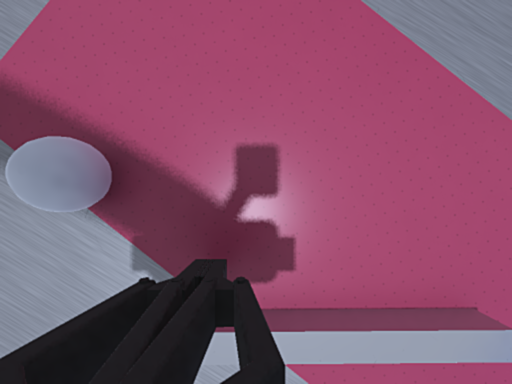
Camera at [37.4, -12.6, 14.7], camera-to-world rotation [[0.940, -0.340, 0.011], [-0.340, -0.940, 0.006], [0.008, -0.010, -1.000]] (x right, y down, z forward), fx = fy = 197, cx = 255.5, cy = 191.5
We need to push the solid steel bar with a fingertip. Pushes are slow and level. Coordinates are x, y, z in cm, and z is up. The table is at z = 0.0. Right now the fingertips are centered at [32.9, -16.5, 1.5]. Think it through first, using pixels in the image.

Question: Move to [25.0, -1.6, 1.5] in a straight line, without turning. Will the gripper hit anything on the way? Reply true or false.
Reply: Path of the gripper's tip: [210, 271] to [23, 102]
Height above the table: 1.5 cm to 1.5 cm
After 7.6 cm, a finger hits the ball at [99, 182].
Answer: true
